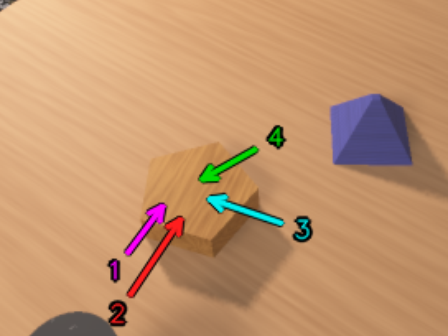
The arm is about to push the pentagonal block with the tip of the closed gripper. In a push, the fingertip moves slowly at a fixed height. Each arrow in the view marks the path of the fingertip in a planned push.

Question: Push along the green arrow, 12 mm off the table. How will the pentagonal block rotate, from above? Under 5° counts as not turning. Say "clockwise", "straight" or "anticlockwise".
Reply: anticlockwise

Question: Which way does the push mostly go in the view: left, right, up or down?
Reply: left

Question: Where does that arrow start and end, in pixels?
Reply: From (255, 149) to (202, 179)
